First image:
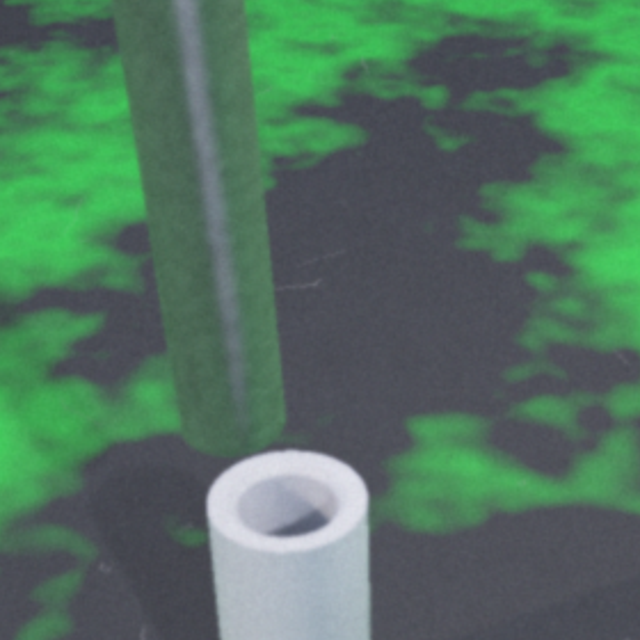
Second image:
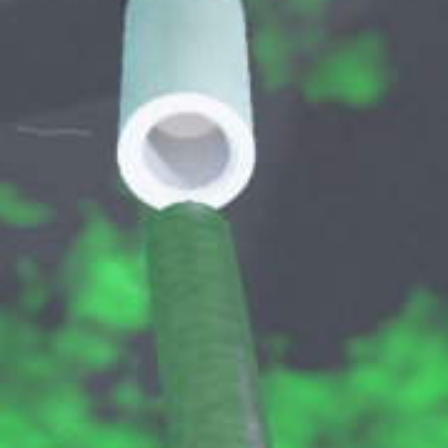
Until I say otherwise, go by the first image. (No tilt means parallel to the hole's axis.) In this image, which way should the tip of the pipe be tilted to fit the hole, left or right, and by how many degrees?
Left, 1.7 degrees
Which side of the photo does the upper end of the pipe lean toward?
The left.
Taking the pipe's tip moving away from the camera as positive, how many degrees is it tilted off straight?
5.2°
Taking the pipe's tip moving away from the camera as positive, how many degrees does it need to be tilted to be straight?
-5.2°
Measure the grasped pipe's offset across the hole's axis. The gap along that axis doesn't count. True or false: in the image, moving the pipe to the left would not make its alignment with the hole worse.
False
